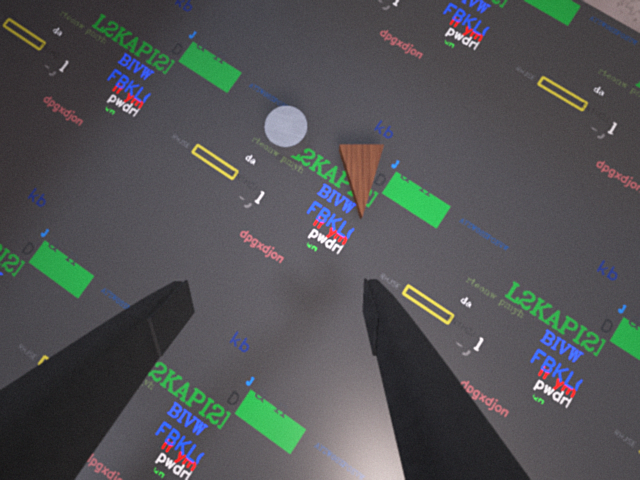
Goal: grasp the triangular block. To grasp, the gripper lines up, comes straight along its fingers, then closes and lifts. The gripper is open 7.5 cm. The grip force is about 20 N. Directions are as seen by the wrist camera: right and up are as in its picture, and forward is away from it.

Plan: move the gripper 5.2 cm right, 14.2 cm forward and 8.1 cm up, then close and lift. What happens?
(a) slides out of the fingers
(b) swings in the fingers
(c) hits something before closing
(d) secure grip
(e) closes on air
d

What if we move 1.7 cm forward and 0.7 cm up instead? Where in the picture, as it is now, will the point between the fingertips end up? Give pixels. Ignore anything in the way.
(282, 275)

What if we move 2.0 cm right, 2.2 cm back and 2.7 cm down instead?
(323, 385)
